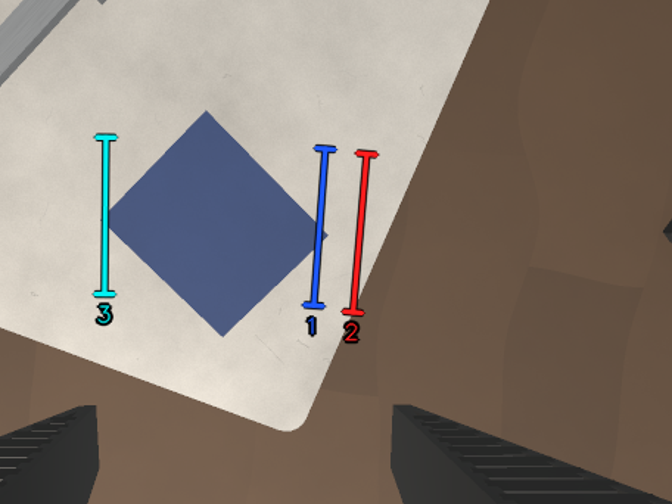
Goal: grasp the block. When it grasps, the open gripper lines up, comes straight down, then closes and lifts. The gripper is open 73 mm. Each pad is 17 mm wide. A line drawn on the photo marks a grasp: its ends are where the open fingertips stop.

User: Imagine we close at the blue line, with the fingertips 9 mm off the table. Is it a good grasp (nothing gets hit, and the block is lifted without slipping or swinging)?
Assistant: No.
